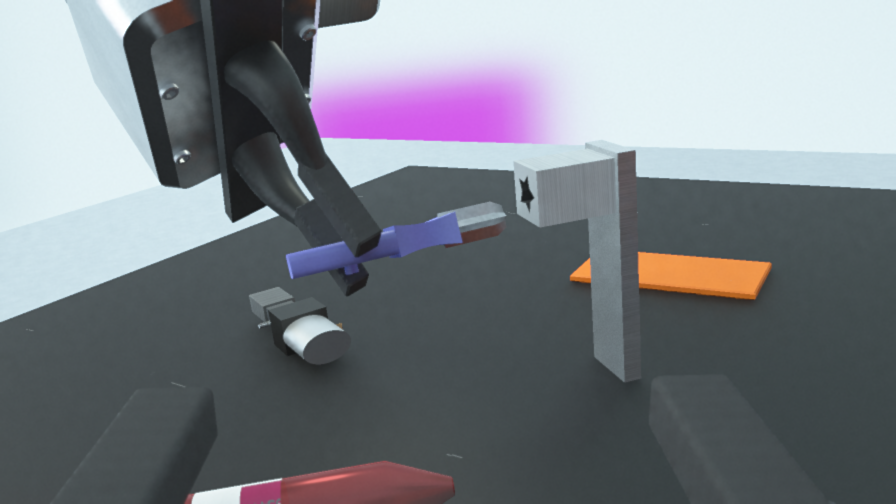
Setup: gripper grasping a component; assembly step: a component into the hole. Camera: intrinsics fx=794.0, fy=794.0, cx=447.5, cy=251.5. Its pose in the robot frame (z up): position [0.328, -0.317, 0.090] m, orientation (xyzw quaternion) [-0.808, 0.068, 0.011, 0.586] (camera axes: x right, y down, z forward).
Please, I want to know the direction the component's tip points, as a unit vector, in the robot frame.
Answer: [0.98, 0.19, 0.05]
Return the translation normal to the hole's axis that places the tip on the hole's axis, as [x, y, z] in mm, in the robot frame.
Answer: [0.5, -2.6, 6.3]
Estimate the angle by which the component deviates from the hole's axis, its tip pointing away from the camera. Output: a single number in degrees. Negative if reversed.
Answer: -2
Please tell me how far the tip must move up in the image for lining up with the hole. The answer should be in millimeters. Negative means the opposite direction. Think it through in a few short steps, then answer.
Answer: Tip at (502, 216), hole at (526, 193)
Gap along the axis ≈ 6.6 mm
Pushed straight in, it lands at (524, 212)
Its miss has a component of 18.5 px down in the image
Scale that way ≈ 3.49 px/mm
Offset = 18.5 / 3.49 = 5.3 mm
So: 5.3
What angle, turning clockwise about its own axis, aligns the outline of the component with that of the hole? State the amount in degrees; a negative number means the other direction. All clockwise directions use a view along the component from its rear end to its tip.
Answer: 18
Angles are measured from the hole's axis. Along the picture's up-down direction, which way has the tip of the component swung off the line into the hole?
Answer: Upward
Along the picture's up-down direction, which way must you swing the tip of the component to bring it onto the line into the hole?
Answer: Downward
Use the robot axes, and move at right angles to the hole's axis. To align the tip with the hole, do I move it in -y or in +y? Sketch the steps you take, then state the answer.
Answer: Move down in the image ≈ -5.3 mm, along [0.06, -0.28, -0.96]
Move away from the camera ≈ -4.3 mm, along [-0.20, 0.94, -0.28]
y: -5.3 × -0.28 + -4.3 × 0.94 = -2.6 mm
So: -y
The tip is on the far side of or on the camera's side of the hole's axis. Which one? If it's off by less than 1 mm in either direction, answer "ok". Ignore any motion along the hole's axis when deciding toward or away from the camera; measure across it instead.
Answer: Far side
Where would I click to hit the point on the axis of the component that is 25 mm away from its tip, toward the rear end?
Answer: (419, 236)
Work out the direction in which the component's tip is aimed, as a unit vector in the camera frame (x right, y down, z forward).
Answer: [0.95, -0.23, 0.22]
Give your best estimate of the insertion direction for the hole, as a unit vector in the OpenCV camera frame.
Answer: [0.95, -0.18, 0.25]
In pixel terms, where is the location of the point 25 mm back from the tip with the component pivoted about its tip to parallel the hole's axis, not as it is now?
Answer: (419, 231)
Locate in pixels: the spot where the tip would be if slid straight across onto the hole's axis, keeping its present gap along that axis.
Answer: (504, 197)
